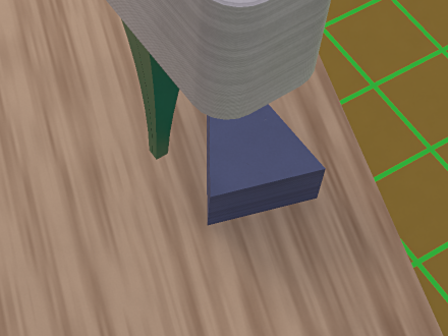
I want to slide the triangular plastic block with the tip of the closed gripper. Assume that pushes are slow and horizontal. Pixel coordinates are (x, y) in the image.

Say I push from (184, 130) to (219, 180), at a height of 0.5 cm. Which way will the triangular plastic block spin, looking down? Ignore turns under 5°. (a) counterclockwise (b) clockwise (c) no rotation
a
